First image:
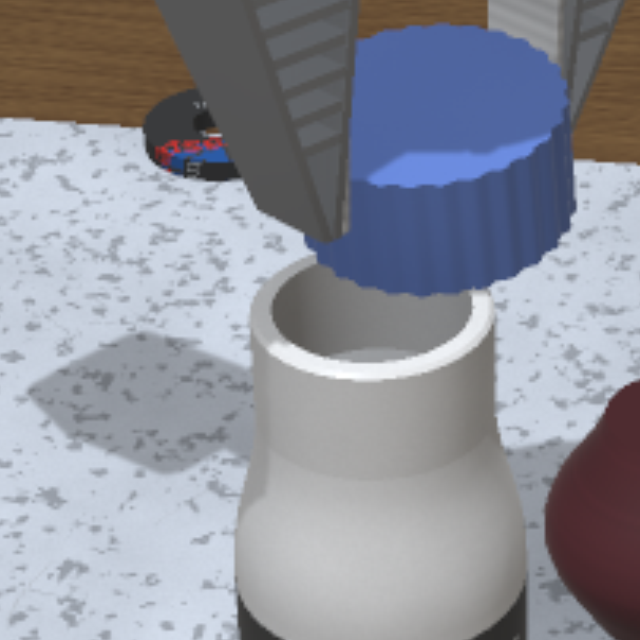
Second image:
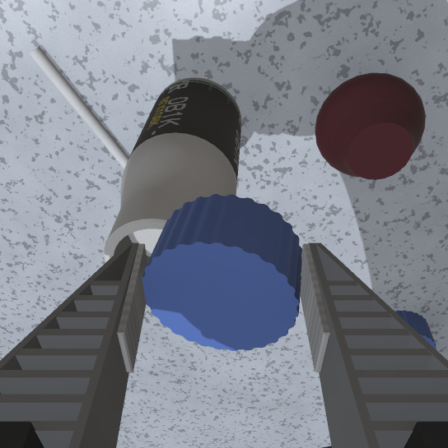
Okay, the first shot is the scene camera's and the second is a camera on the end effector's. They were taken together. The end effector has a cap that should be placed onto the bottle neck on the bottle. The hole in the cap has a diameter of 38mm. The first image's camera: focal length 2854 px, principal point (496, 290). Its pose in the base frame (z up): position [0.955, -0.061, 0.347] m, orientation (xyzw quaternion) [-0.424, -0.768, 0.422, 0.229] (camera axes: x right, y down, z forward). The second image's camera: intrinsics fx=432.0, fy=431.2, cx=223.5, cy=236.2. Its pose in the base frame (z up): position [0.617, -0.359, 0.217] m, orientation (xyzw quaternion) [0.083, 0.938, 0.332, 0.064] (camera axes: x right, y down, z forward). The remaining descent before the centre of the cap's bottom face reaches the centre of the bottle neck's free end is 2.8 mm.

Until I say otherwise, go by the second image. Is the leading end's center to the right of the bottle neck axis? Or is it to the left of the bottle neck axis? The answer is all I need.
right
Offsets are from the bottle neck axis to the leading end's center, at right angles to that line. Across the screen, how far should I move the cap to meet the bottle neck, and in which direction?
21.4 mm to the left
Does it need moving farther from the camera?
Yes.
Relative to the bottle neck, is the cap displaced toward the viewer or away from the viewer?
Toward the viewer
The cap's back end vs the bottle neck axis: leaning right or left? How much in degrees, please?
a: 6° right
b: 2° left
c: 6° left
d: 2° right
c
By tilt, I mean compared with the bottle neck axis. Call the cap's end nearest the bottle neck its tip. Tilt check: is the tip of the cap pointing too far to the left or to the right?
right
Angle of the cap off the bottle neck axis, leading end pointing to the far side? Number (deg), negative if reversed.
-2
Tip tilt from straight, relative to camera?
2° toward the camera.
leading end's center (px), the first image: (438, 209)
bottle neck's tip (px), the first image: (372, 306)
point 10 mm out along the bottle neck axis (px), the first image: (370, 249)
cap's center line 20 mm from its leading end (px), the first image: (426, 103)
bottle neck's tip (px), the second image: (159, 265)
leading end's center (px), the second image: (230, 252)
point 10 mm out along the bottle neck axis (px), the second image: (153, 287)
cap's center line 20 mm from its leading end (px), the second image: (218, 301)
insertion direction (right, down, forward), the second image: [0.06, -0.63, 0.77]
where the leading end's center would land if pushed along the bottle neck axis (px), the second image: (231, 246)
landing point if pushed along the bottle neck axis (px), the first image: (438, 225)
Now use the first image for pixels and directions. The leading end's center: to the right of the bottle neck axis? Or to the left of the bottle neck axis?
right
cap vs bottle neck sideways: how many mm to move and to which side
10.5 mm, left
